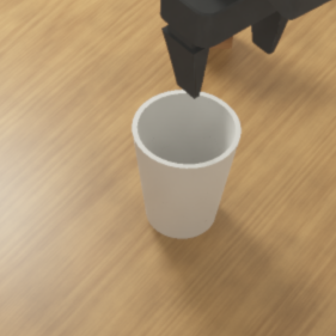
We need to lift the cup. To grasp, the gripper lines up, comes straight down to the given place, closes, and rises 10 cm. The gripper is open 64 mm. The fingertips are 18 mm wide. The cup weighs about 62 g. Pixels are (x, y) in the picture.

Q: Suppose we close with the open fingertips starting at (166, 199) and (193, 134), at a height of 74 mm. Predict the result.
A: It's held firmly, and lifts cleanly.
